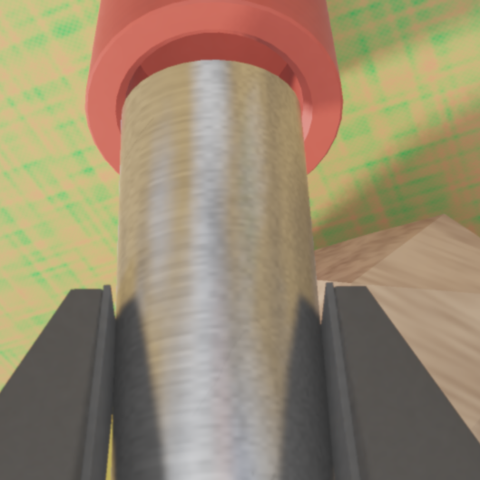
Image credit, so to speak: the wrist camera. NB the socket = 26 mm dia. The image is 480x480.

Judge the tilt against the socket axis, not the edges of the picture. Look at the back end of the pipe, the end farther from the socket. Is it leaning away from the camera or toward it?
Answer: Away
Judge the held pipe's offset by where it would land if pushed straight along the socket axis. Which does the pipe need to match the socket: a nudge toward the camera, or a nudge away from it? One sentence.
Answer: It needs a nudge away from the camera.
